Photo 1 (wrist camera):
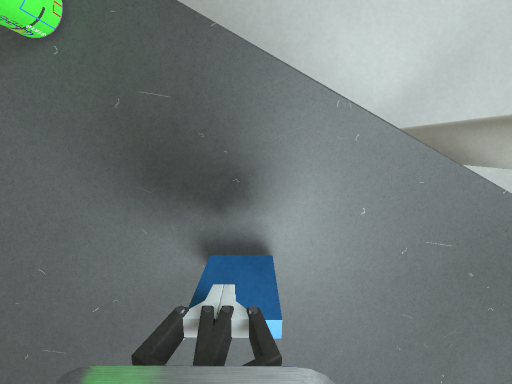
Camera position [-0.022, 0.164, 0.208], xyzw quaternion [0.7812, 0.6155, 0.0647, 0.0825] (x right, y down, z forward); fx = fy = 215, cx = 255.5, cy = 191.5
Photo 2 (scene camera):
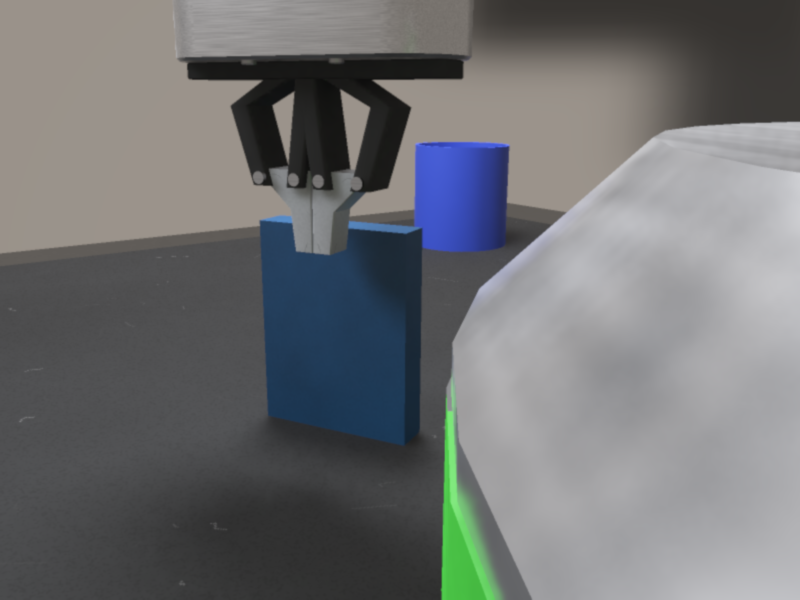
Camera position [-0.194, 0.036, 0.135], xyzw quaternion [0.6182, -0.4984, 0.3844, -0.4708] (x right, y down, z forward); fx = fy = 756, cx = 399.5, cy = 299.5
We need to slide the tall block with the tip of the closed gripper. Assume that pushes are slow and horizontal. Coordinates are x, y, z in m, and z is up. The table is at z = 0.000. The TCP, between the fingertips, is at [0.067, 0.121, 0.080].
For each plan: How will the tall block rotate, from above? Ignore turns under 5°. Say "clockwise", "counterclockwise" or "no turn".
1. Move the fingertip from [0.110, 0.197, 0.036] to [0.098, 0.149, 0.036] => no turn
